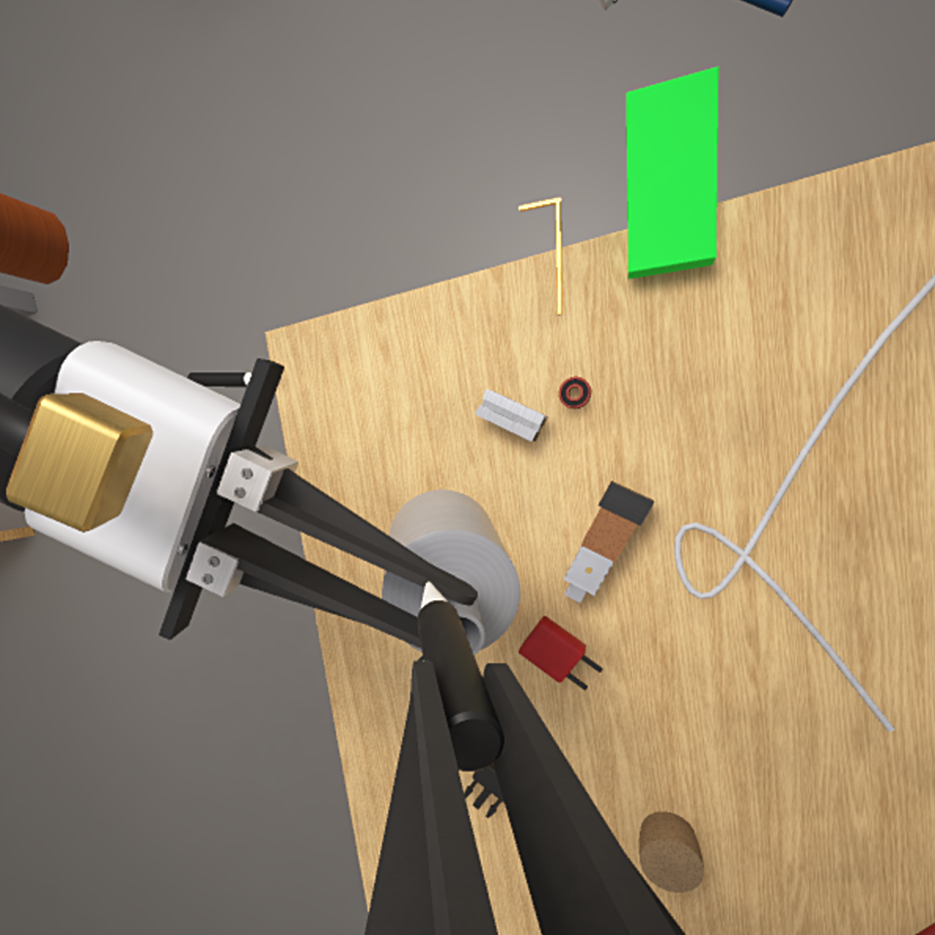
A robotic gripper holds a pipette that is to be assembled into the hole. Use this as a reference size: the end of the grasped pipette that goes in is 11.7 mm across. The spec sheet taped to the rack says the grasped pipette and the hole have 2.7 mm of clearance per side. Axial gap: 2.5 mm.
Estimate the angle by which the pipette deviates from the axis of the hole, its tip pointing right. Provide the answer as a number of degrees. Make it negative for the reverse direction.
-4

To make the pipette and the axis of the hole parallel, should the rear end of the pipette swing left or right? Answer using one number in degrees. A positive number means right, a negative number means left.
-4

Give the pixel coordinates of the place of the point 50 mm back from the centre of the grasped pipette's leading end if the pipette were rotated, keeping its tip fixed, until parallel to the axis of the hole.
[434, 657]

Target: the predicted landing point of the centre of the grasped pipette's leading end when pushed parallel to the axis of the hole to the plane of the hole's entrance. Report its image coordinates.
[428, 582]

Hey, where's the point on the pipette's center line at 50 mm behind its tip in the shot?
[443, 640]

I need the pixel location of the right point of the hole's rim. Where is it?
[480, 634]

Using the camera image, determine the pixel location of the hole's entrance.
[458, 636]

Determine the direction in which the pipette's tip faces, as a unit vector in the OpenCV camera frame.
[-0.06, -0.20, 0.98]

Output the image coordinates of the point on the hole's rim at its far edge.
[460, 656]

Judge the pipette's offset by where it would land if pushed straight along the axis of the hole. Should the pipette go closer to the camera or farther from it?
Farther

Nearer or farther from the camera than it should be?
nearer

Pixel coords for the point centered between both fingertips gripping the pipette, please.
[454, 683]

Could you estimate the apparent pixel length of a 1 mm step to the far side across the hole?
2.3

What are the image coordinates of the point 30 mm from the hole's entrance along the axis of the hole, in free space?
[466, 681]

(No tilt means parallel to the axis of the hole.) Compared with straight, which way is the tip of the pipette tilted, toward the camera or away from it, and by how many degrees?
Away from the camera, 5°

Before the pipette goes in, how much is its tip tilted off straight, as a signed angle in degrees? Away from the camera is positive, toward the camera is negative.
+5°

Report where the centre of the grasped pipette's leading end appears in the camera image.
[428, 585]
